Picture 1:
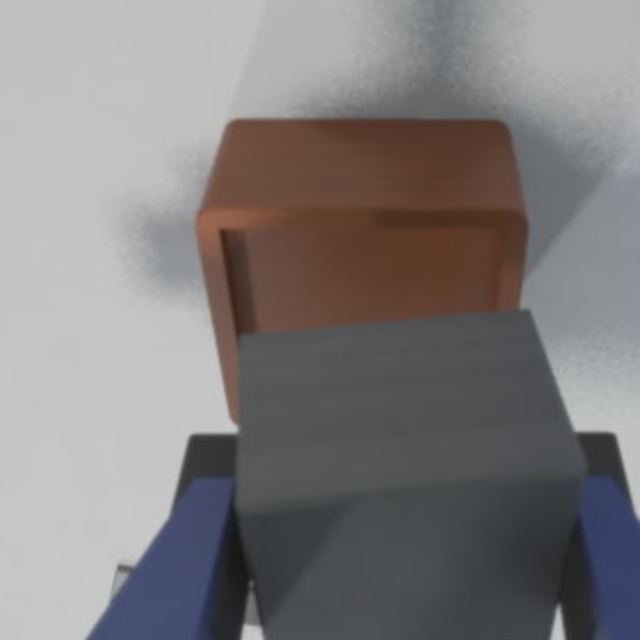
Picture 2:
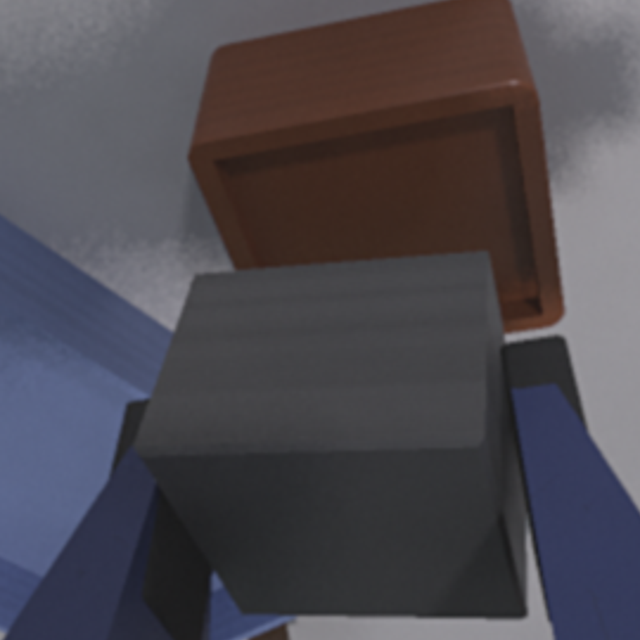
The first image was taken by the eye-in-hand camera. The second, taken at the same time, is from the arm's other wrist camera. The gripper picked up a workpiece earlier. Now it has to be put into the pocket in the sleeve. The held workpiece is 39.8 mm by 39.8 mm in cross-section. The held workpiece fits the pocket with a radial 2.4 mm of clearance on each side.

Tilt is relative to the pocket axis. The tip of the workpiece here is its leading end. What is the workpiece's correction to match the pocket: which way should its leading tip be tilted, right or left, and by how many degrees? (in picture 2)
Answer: Left, 7.3 degrees
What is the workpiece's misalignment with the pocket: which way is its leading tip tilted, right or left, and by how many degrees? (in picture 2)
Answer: Right, 7.3 degrees
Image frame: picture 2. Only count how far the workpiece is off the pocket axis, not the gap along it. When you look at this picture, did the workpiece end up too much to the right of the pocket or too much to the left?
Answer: left
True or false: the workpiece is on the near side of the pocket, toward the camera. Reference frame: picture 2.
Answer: False
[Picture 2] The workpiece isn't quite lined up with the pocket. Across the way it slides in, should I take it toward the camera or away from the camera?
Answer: toward
